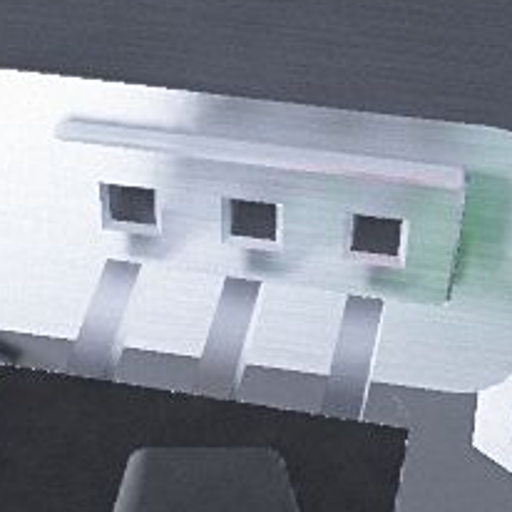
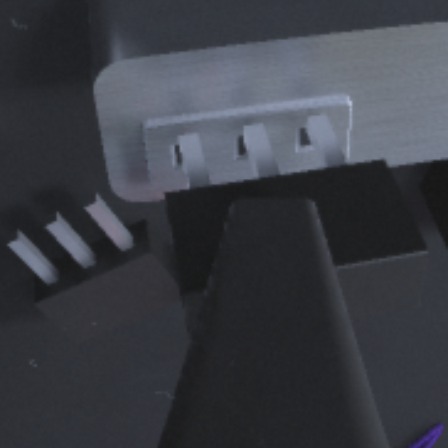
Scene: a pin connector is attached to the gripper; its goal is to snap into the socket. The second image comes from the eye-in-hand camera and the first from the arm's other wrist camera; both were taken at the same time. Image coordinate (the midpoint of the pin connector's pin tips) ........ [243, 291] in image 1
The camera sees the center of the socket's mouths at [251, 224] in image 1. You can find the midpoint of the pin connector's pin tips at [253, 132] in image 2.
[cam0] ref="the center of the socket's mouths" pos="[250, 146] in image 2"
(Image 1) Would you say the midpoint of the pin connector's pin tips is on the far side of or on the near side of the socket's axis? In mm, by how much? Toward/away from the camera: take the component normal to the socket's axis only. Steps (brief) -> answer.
Image 1: tip at [243, 291], socket at [251, 224]
Image 2: tip at [253, 132], socket at [250, 146]
Let g be the gap along the axis, d the offset away from image 1's camera, and s the offset to the right in image 1
s ≈ 1.0 mm
In image 1 it looks 6.5 mm out along the axis: 0.67 g + 0.74 d = 6.5
In image 2 it looks -2.4 mm out along the axis: 0.67 g - 0.7 d - 0.27 s = -2.4
Solving: g = 3.1 mm, d = 6.0 mm
=> 6.0 mm to the far side
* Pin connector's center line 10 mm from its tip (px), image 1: [222, 365]
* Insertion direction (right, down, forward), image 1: [0.20, -0.73, 0.65]
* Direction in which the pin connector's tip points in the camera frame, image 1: [0.22, -0.74, 0.63]
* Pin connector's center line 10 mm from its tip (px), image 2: [264, 167]
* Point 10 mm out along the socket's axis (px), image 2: [260, 181]
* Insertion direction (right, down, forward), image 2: [-0.20, -0.67, 0.71]
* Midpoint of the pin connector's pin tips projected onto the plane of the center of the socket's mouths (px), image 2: [250, 122]
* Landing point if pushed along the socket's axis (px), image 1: [249, 271]

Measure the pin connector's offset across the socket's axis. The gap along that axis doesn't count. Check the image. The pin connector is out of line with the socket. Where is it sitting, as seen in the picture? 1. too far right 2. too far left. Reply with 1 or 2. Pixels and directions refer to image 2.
1
